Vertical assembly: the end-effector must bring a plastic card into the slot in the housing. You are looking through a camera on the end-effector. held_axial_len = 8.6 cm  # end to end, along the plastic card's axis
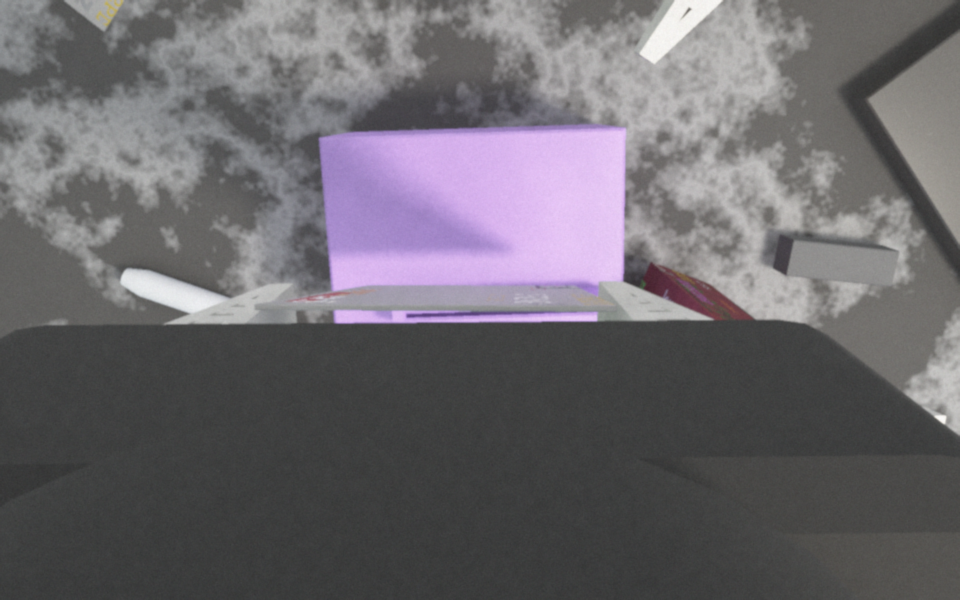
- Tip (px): (471, 286)
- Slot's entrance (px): (501, 313)
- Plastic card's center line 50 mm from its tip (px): (454, 296)
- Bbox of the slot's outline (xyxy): [409, 308, 594, 318]
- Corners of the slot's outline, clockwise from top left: (409, 314), (594, 308), (594, 312), (409, 318)
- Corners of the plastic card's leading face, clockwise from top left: (374, 284), (569, 285), (569, 289), (374, 288)
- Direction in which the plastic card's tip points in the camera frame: [0.05, -0.05, 1.00]
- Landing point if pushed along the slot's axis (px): (471, 276)
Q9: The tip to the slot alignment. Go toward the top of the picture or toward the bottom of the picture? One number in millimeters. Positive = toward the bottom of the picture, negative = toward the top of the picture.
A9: 10.8
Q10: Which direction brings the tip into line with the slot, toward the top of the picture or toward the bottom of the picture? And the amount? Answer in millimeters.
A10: Down, 10.8 mm
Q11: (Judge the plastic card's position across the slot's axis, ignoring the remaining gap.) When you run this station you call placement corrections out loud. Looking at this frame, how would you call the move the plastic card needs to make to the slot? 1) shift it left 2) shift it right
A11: 2
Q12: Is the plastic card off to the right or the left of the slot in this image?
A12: The left
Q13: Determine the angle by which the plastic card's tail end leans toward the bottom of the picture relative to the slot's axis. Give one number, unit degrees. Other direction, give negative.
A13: -11
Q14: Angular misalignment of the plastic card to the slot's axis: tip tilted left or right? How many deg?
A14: Right, 3°
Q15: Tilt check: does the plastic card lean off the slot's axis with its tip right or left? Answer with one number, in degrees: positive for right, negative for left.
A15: 3
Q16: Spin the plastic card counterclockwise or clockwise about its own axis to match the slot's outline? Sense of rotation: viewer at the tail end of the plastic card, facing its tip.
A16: Counterclockwise
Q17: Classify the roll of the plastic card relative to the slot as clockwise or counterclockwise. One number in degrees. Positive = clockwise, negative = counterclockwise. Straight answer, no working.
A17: 2
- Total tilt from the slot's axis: 12°
